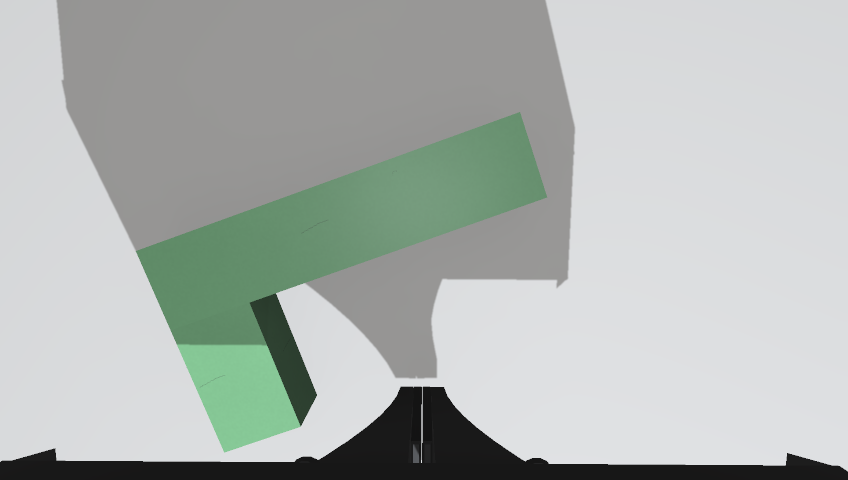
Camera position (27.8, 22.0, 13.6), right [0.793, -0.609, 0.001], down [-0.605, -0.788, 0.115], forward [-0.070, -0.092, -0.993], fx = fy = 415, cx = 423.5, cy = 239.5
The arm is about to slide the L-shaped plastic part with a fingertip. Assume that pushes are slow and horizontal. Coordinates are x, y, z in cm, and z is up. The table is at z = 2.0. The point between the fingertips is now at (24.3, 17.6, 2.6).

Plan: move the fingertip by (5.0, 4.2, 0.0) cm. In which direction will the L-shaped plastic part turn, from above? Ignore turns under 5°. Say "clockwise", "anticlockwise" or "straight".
anticlockwise

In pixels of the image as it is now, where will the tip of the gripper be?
(477, 165)

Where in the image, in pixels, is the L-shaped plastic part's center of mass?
(320, 260)
